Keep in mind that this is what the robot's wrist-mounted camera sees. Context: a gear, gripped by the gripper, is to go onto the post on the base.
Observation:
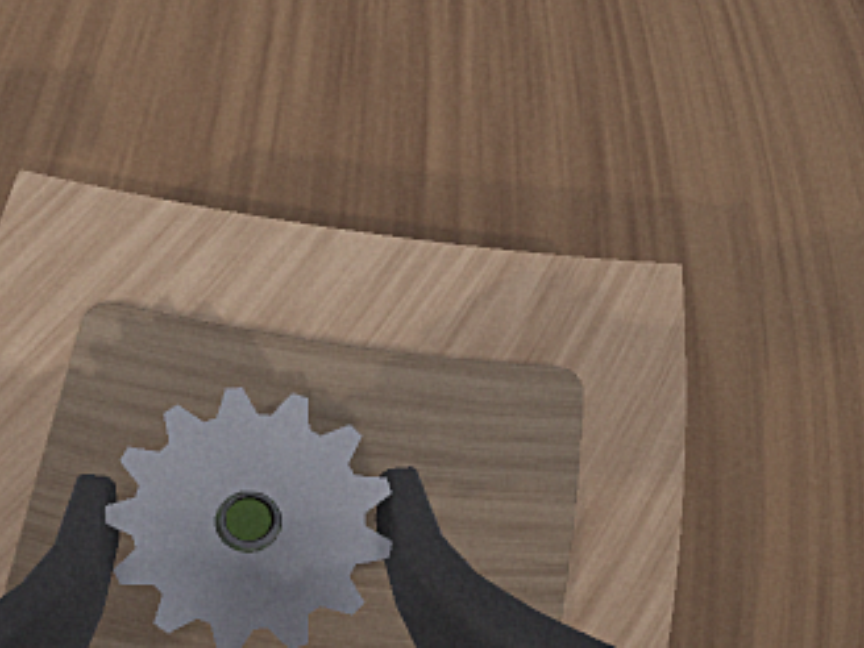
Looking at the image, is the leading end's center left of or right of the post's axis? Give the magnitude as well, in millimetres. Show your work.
Leading end at [250, 520], post at [248, 519]
Gap along the axis ≈ 7.9 mm
Pushed straight on, it lands at [251, 520]
Its miss has a component of 2.7 px right
Scale that way ≈ 6.29 px/mm
Offset = 2.7 / 6.29 = 0.4 mm
Answer: Right, 0.4 mm

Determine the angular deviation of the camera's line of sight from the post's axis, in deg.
1°

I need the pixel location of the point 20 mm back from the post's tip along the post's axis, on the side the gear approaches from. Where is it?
[245, 521]

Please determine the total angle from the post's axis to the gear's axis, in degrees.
0°
